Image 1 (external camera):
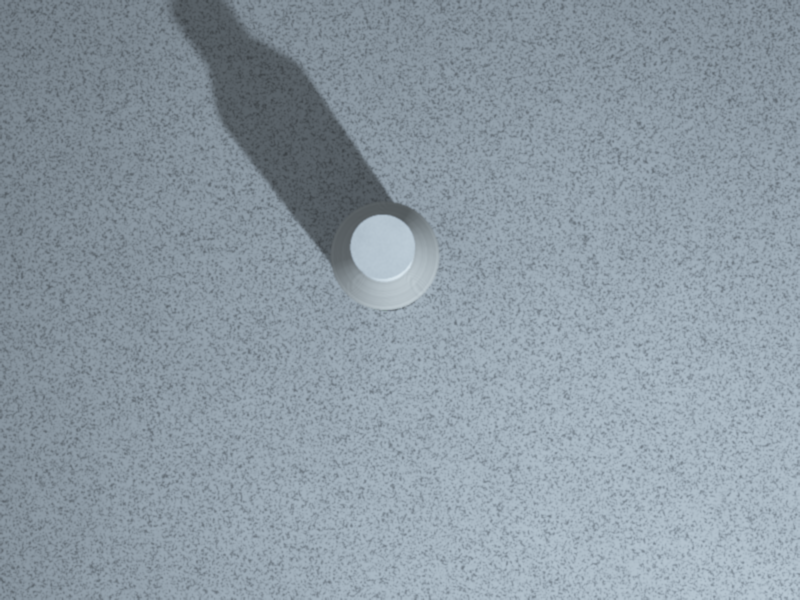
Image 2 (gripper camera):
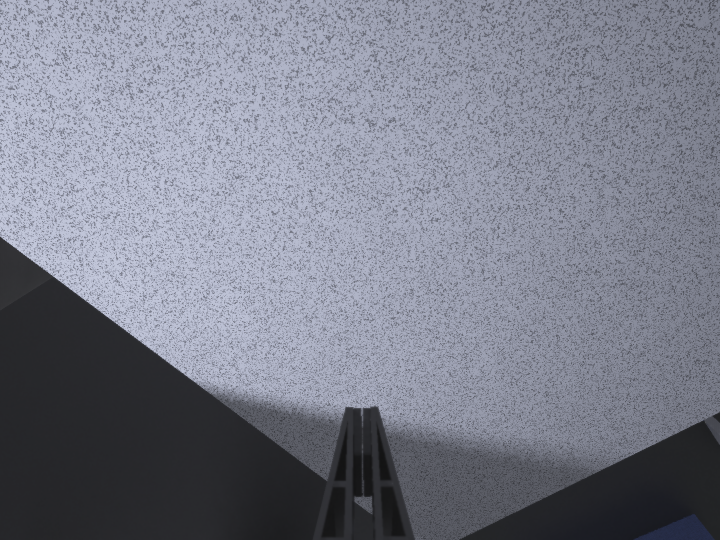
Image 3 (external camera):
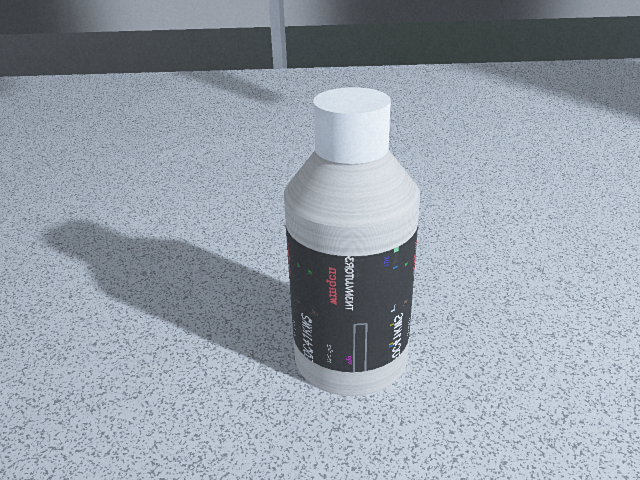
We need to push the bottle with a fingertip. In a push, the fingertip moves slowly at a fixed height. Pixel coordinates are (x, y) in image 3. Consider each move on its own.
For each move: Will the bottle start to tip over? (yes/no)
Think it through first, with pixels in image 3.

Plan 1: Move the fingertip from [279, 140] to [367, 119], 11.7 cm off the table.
Center of mass: [351, 263]
The push is 11.7 cm up, and the edge of the base is 2.7 cm past the center of mass.
Tipping takes table friction over about 0.2, and most tables have more.
Answer: yes

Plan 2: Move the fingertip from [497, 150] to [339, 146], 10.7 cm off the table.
Center of mass: [351, 263]
The push is 10.7 cm up, and the edge of the base is 2.7 cm past the center of mass.
Tipping takes table friction over about 0.3, and most tables have more.
Answer: yes
